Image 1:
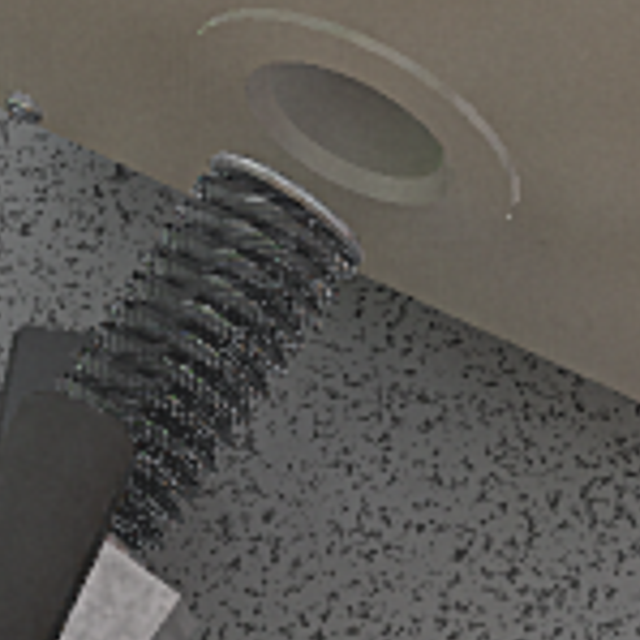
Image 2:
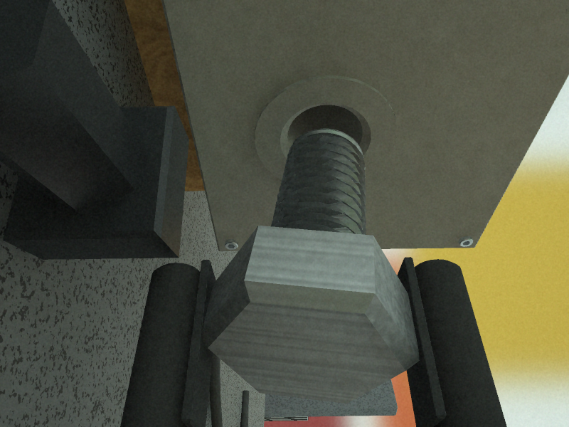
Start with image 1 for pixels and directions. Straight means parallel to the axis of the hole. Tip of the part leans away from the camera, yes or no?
No

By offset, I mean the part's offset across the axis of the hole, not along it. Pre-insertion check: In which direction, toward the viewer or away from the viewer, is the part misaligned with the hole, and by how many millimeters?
Away from the viewer, 1.1 mm

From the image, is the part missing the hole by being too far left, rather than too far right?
Yes

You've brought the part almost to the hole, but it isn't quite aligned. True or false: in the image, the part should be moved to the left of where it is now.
False

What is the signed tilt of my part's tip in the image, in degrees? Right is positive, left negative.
6°

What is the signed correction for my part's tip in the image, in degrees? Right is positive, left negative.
-6°
